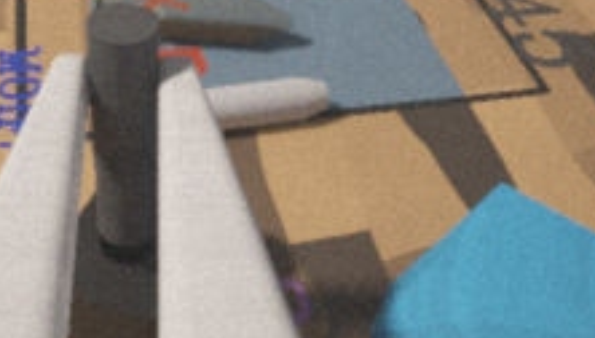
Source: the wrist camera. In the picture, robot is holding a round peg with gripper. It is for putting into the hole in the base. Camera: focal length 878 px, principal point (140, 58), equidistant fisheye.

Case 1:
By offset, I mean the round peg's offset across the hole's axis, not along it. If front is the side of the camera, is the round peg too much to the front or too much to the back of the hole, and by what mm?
Too much to the front, 3 mm.
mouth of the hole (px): (133, 239)
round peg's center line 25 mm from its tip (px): (125, 135)
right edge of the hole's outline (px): (168, 238)
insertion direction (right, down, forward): [0.01, 0.80, 0.60]
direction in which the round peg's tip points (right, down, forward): [0.01, 0.80, 0.60]
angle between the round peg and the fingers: 90.4°
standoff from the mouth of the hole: 8 mm
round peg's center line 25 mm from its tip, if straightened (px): (125, 136)
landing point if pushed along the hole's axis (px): (129, 249)
